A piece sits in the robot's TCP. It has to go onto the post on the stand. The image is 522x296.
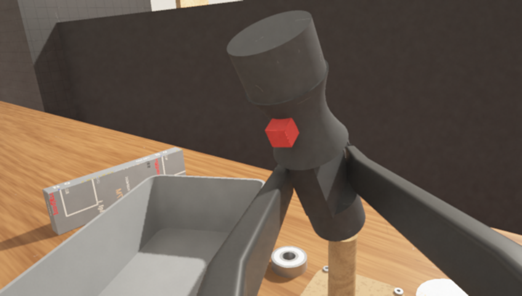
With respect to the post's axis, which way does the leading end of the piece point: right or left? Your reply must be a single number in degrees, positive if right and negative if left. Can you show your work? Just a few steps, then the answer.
Leading end at (338, 219)
50 mm back along its center line: (308, 139)
If it were straight, that would be at (340, 115)
The difference has a component of 29.6 px left
At about 2.48 px/mm, that's 29.6 / 2.48 = 11.9 mm
Its back end leans asin(11.9 / 50) = 14° that way, so its leading end points right
Answer: +14

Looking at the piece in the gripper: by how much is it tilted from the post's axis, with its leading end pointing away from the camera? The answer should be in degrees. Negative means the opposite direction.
+22

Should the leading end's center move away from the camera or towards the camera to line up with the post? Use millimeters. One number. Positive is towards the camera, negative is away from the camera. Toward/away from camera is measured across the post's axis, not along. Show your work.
Leading end at (338, 219), post at (342, 233)
Gap along the axis ≈ 9.8 mm
Pushed straight on, it lands at (338, 237)
Its miss has a component of 4.0 px towards the camera
Scale that way ≈ 1.13 px/mm
Offset = 4.0 / 1.13 = 3.5 mm
Answer: -3.5
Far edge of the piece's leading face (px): (336, 199)
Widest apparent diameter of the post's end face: 29 px
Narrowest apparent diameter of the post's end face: 15 px
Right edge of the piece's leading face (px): (365, 216)
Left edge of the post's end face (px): (328, 232)
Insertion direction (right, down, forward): [0.05, 0.95, 0.32]
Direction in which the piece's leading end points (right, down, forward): [0.36, 0.74, 0.57]
